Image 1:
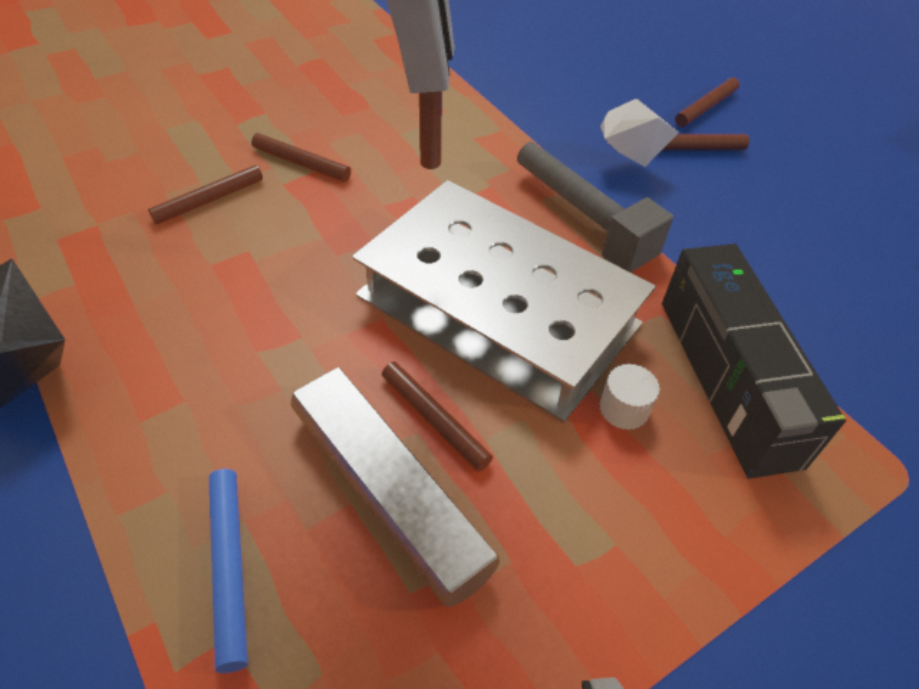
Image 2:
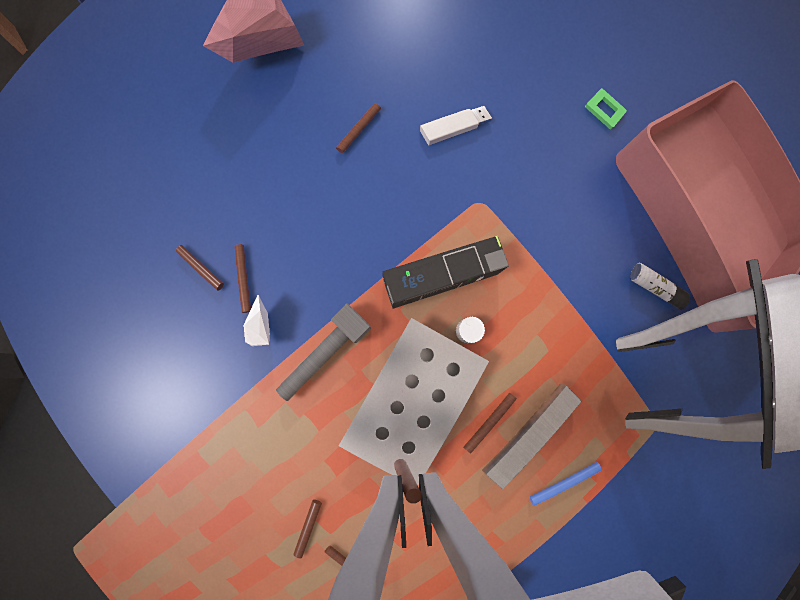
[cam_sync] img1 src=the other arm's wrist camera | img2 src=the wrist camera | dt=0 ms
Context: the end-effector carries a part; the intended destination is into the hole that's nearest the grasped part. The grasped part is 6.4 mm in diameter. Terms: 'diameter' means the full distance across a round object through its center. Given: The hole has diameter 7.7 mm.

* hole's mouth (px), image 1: (428, 255)
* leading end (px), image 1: (430, 162)
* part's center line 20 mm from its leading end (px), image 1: (430, 106)
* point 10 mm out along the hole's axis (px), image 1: (429, 232)
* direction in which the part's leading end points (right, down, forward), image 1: [-0.03, 0.56, 0.83]
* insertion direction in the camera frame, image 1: [-0.04, 0.63, 0.77]
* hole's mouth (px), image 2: (408, 447)
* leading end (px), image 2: (400, 465)
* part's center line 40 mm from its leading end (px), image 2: (412, 492)
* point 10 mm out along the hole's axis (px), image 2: (409, 452)
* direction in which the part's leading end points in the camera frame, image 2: [-0.11, 0.13, 0.99]
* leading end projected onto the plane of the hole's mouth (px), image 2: (399, 449)
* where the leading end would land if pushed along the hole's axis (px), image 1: (429, 243)
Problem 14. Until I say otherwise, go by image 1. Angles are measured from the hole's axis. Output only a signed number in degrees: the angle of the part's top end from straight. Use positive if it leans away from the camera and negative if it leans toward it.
-5.3
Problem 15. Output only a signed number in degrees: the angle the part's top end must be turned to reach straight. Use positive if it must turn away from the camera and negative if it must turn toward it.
5.3
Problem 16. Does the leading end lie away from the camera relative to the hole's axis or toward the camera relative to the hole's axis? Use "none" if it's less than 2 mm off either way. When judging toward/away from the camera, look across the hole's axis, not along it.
away
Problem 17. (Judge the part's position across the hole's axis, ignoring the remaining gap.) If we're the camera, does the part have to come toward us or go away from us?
toward us
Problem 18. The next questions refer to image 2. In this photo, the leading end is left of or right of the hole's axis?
left
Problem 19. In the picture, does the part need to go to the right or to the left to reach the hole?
It needs to go to the right.
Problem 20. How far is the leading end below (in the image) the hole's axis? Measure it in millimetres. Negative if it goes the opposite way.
0.7
